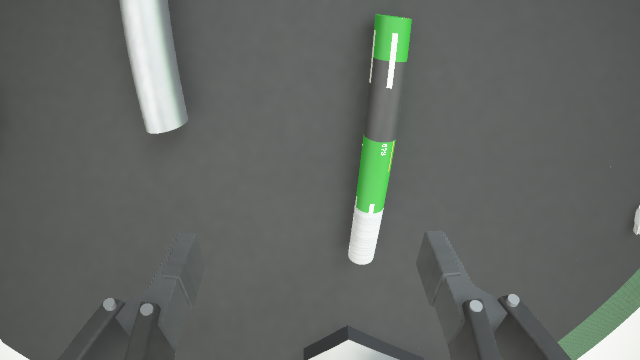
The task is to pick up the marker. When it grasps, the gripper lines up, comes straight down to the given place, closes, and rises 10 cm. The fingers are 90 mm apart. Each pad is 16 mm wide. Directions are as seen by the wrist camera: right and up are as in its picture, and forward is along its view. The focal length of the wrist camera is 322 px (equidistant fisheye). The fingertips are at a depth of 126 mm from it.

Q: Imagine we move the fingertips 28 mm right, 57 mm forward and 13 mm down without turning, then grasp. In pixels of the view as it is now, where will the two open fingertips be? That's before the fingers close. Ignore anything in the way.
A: [283, 252] and [434, 248]

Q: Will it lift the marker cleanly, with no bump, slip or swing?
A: No.

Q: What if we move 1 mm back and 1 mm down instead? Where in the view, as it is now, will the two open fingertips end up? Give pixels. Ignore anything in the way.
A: [201, 251] and [420, 249]

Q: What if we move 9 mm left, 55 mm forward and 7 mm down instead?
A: [220, 241] and [375, 241]

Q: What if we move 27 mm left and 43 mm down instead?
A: [156, 334] and [351, 344]

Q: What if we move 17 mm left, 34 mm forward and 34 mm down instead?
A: [198, 295] and [365, 297]

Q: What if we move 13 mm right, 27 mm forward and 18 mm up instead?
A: [245, 201] and [428, 199]

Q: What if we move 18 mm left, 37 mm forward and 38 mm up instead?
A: [193, 162] and [364, 160]

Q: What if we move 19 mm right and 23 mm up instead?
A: [244, 195] and [462, 193]

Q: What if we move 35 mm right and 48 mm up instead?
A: [284, 129] and [492, 134]
